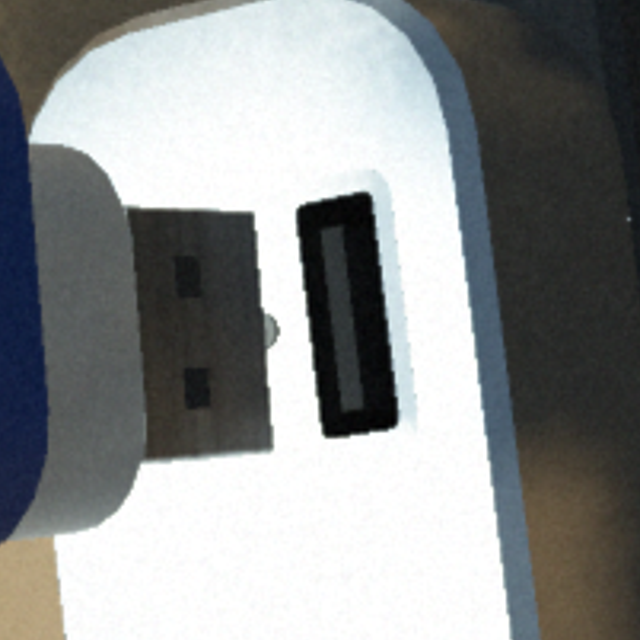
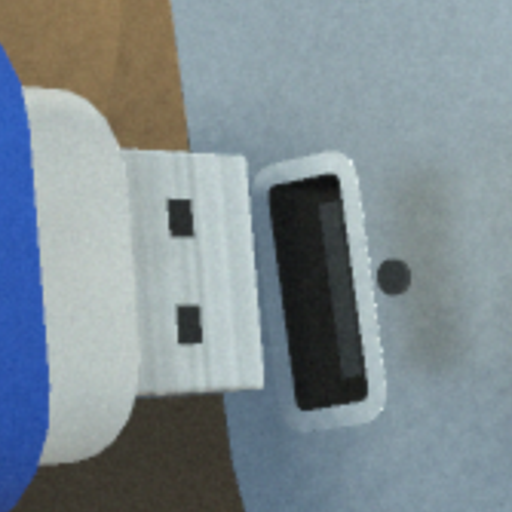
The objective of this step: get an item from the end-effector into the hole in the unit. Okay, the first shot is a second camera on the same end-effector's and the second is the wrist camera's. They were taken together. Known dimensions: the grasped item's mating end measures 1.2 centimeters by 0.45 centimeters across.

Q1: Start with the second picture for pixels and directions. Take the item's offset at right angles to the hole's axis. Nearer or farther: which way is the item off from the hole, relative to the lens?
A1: Nearer
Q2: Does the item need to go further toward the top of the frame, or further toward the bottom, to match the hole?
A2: Further toward the bottom
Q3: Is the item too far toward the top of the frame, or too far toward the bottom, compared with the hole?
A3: Too far toward the top
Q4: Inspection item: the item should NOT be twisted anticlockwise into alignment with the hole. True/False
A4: False
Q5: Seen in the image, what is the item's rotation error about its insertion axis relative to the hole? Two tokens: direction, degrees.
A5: clockwise 3
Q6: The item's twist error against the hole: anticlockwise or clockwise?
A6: The twist error is clockwise.
